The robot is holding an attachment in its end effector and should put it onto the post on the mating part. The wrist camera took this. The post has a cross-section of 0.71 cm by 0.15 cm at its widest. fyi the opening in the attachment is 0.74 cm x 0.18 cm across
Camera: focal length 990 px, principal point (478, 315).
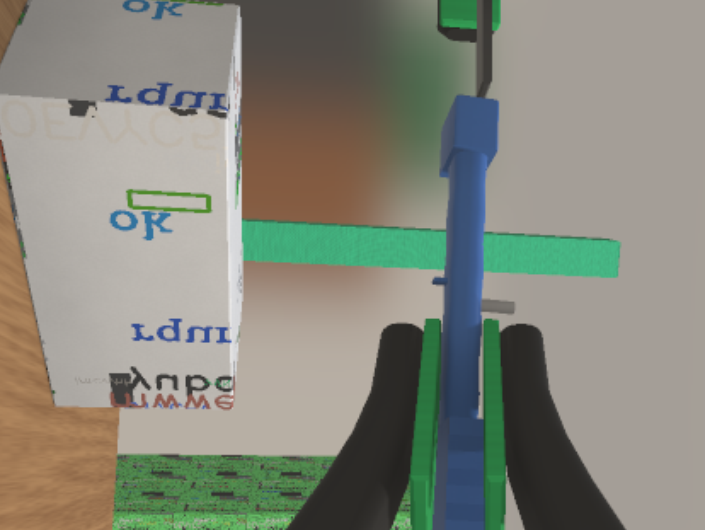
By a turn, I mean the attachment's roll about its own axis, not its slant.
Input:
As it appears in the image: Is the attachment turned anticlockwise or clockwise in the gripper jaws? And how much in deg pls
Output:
clockwise, 13°
